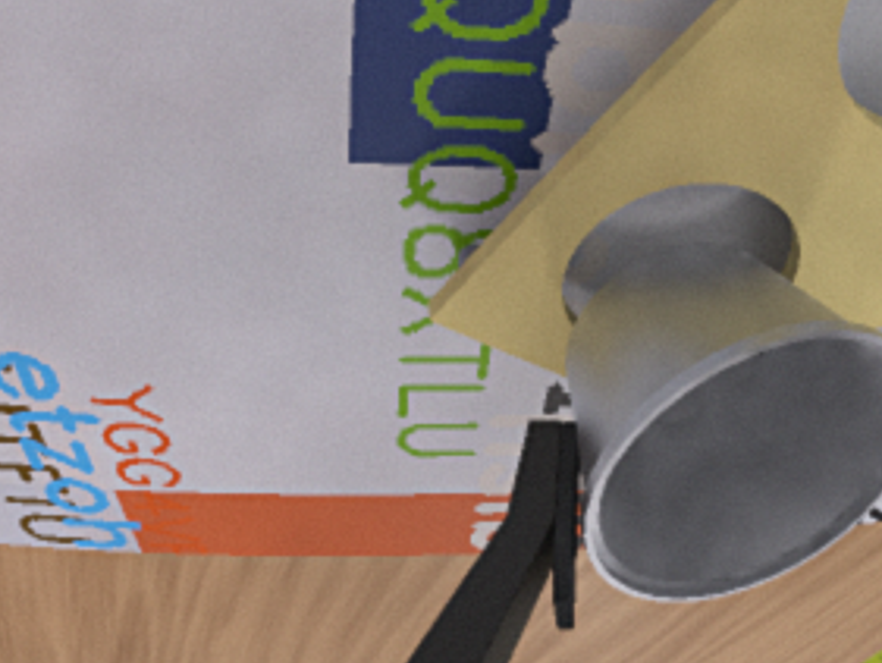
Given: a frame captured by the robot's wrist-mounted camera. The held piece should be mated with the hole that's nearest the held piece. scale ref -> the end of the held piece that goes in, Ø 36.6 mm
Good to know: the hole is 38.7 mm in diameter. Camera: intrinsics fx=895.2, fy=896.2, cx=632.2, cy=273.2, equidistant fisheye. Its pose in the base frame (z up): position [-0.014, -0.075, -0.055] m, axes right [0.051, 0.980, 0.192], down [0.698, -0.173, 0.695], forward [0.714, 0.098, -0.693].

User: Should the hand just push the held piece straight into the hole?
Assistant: No. Swing the held piece's back end 11° to the left and 6° away from the viewer, pivoting on its leading end. Shift the held piece 4.1 mm to the right and 6.9 mm toward the viewer. Then push it straight in.

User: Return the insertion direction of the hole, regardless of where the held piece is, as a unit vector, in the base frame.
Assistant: [0.00, 0.00, -1.00]

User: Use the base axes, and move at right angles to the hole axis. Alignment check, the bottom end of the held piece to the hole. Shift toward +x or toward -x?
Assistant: -x

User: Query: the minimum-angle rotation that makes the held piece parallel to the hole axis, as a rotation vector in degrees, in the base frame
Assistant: [10, 8, 0]

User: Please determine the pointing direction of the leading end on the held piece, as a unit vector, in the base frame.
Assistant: [0.14, -0.17, -0.97]

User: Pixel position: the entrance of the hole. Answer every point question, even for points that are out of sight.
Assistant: [683, 279]

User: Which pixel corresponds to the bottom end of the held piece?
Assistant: [675, 340]

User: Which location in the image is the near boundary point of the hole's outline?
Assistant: [657, 191]

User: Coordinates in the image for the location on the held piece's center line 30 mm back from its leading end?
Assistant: [759, 472]

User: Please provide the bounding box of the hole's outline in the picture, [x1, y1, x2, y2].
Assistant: [561, 183, 800, 359]

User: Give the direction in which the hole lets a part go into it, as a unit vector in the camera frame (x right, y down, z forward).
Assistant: [-0.19, -0.69, 0.69]

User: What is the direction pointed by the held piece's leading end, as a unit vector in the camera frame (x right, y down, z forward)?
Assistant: [-0.35, -0.55, 0.76]

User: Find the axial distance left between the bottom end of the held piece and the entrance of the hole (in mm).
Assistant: 5.7 mm

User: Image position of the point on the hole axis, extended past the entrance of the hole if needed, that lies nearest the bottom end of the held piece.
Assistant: [692, 305]

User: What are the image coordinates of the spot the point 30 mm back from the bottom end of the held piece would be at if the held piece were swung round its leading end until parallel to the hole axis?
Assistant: [723, 500]

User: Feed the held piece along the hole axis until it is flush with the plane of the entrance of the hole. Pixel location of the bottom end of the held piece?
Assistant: [667, 314]

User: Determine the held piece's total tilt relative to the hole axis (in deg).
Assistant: 13°
